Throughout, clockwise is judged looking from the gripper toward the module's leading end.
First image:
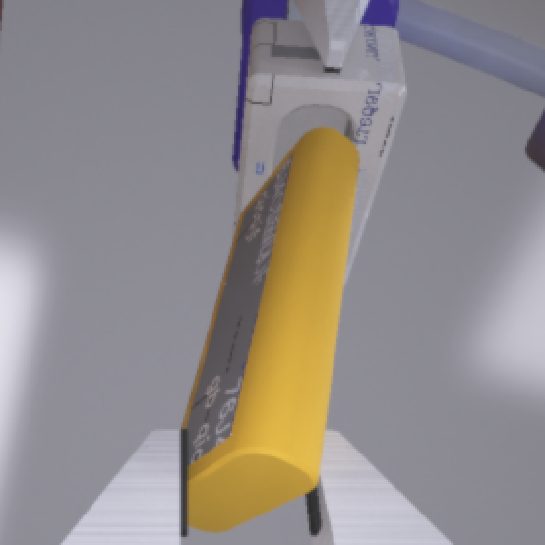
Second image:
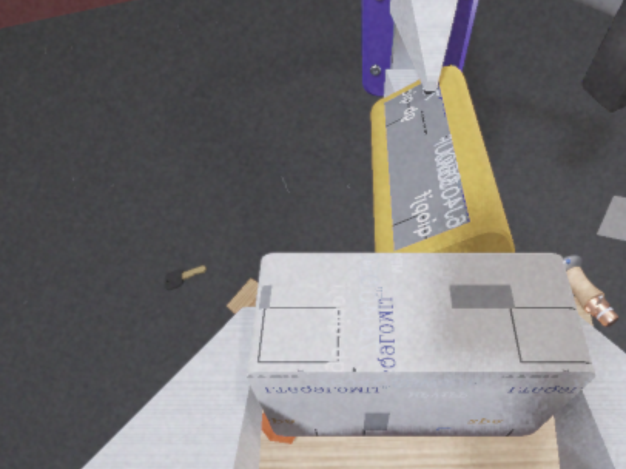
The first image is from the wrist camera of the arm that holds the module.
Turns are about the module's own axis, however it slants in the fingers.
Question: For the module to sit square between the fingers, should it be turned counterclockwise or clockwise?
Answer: Counterclockwise
